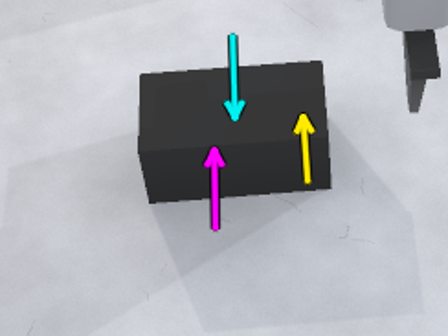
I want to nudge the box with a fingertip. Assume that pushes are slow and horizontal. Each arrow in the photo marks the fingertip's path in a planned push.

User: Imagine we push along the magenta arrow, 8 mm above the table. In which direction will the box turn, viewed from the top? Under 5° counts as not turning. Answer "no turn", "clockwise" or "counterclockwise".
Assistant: clockwise
